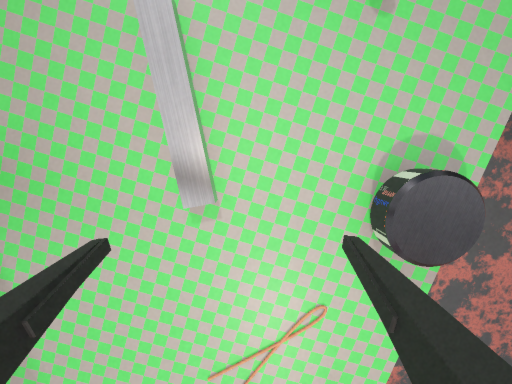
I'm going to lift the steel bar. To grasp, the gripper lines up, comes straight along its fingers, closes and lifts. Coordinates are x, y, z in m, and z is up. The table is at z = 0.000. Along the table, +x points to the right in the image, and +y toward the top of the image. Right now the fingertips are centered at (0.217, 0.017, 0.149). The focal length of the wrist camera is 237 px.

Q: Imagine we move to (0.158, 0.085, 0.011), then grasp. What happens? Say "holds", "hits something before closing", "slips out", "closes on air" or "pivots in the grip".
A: holds

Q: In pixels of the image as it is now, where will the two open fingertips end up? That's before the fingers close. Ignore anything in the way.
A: (130, 109) and (221, 108)

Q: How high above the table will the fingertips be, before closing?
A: 0.011 m
